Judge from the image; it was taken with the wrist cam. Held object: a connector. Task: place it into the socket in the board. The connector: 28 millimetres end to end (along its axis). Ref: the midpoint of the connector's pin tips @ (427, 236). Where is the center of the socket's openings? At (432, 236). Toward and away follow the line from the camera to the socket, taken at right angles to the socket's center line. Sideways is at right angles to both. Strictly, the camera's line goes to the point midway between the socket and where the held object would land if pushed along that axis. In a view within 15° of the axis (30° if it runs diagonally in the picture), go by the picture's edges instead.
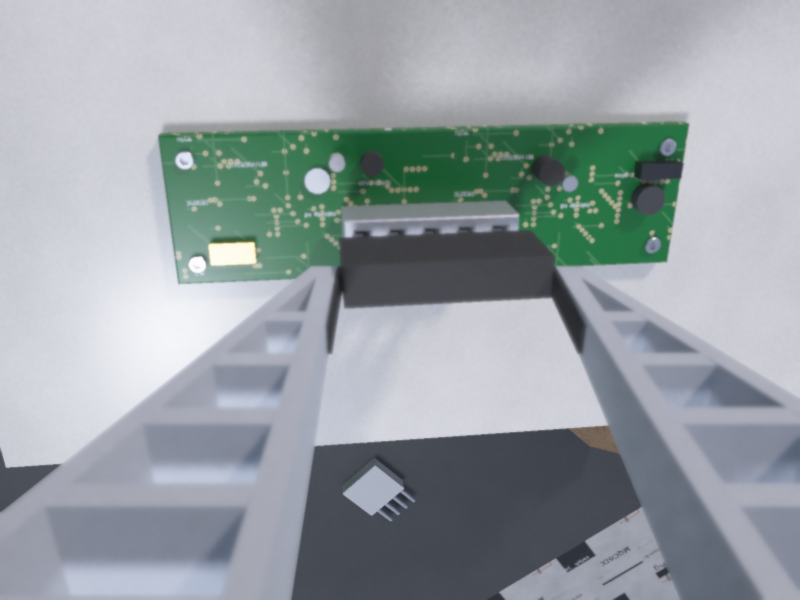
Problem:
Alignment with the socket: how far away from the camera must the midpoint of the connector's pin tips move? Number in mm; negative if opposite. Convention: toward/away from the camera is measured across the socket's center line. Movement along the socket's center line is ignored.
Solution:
1
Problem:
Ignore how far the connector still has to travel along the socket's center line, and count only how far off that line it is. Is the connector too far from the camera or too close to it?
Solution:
Too close to the camera, by 1 mm.
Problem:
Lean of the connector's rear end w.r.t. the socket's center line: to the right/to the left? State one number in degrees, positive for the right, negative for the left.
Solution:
0
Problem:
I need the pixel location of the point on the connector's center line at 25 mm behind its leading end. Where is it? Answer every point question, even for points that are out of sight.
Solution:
(447, 276)
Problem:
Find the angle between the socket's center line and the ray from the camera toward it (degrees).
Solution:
21°
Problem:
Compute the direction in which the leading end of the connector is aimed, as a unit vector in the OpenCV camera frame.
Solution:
[-0.12, -0.39, 0.91]
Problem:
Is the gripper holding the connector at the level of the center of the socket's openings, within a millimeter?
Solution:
yes
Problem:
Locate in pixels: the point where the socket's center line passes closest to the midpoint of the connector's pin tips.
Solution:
(432, 236)
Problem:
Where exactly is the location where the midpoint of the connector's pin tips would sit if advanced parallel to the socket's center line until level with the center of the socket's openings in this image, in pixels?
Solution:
(426, 236)
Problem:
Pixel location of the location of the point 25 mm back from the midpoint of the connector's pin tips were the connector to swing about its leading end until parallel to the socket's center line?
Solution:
(447, 276)
